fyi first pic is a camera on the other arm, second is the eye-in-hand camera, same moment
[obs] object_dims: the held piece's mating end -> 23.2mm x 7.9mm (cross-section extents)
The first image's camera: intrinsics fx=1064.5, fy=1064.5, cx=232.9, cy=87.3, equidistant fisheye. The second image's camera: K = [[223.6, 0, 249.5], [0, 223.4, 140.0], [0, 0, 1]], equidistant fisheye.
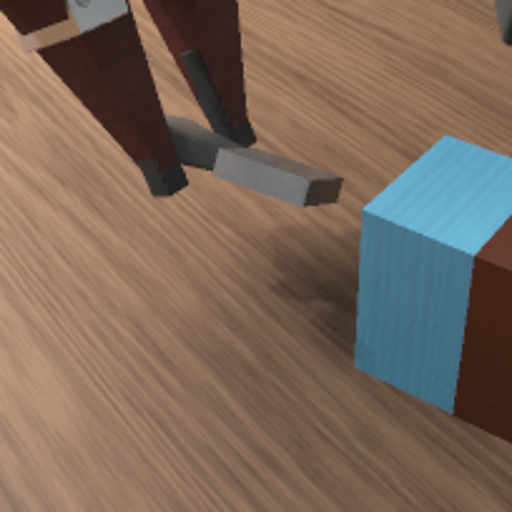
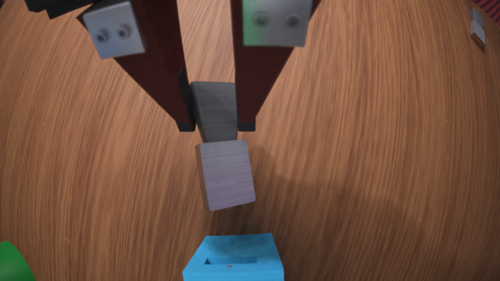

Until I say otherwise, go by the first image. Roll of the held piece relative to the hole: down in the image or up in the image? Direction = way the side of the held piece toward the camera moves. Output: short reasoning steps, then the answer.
Across its tip, its midline runs from (320, 204) to (327, 179)
Matched to the hole, that would run from (323, 202) to (324, 181)
So it's rolled about 30° up in the image
=> up

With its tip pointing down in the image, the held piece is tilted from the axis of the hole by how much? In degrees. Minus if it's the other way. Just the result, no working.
-3

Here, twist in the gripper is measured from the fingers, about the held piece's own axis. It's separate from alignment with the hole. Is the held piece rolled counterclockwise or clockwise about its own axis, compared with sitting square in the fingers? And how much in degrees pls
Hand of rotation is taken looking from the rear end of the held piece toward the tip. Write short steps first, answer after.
Across its tip, its midline runs from (320, 204) to (327, 179)
Square in the fingers, that would run from (323, 202) to (324, 181)
So it's rolled about 30° counterclockwise
=> counterclockwise, 30°

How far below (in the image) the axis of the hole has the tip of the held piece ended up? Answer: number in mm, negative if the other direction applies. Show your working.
Tip at (324, 192), hole at (400, 212)
Gap along the axis ≈ 25.7 mm
Pushed straight in, it lands at (402, 224)
Its miss has a component of 10.3 px down in the image
Scale that way ≈ 3.76 px/mm
Offset = 10.3 / 3.76 = 2.7 mm
=> +2.7

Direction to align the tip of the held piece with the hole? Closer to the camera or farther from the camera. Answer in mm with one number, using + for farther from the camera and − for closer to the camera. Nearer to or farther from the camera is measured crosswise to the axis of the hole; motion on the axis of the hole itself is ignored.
-4.3

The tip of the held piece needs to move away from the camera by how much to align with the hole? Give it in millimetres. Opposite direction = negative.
-4.3

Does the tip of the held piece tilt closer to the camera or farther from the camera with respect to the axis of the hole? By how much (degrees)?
farther, 4°

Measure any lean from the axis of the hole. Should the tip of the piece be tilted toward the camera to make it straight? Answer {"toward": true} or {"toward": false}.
{"toward": true}

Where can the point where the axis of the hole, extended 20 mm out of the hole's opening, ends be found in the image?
(338, 187)

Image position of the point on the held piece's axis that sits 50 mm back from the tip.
(179, 141)

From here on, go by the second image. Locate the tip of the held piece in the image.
(230, 205)

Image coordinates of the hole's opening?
(230, 260)

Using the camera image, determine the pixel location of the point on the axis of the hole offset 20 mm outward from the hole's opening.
(227, 219)

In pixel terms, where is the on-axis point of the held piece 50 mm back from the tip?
(214, 101)

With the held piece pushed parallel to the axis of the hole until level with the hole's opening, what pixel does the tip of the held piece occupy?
(234, 256)
